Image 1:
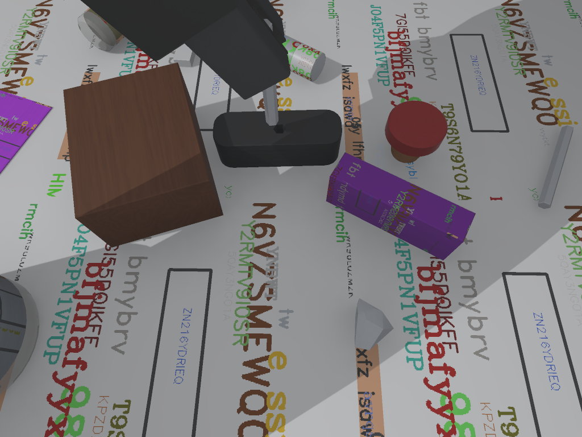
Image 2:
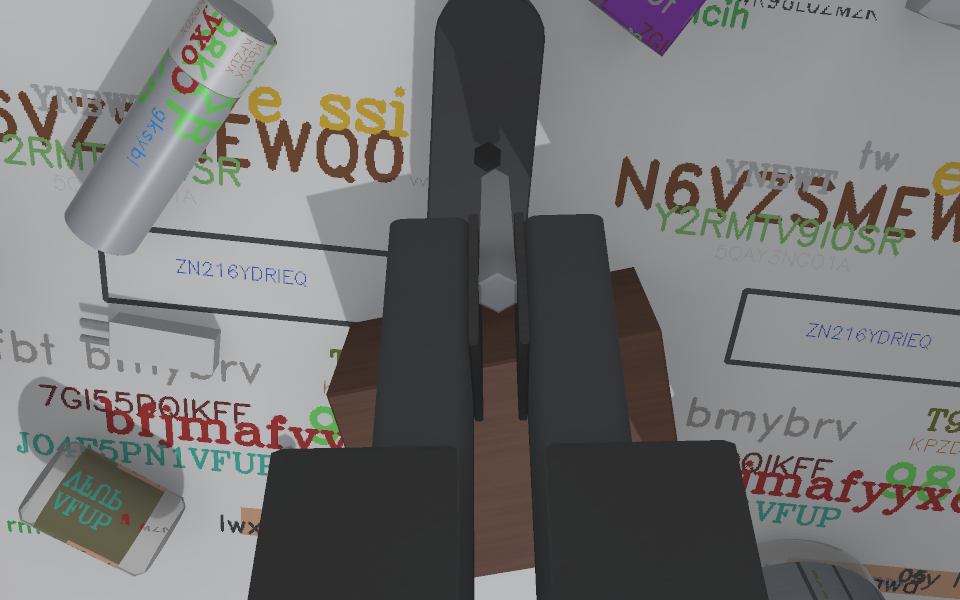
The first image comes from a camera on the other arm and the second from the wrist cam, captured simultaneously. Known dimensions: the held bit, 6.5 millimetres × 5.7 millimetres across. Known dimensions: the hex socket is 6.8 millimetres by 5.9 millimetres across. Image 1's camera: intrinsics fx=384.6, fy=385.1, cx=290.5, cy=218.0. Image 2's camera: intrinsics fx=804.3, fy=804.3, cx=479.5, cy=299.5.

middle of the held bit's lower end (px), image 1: [272, 121]
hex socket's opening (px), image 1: [279, 128]
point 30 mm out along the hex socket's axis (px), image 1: [277, 88]
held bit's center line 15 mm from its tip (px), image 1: [270, 101]
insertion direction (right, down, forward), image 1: [0.01, 0.42, 0.91]
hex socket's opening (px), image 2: [487, 156]
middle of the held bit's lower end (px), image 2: [495, 183]
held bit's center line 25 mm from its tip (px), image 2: [496, 221]
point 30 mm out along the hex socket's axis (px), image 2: [487, 197]
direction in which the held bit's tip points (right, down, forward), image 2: [0.01, -0.41, 0.91]
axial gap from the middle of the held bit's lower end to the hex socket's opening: 9 mm
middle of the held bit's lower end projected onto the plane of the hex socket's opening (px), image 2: [495, 172]
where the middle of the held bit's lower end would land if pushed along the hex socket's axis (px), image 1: [273, 131]
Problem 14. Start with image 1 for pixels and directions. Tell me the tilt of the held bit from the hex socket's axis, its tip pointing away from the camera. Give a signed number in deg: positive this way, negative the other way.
0
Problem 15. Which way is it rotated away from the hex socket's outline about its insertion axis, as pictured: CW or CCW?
CCW
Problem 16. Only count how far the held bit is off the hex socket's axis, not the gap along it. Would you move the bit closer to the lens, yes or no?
No
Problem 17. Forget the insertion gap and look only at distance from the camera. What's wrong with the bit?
Too close to the camera.
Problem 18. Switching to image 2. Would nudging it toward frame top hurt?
No
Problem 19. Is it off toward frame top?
No
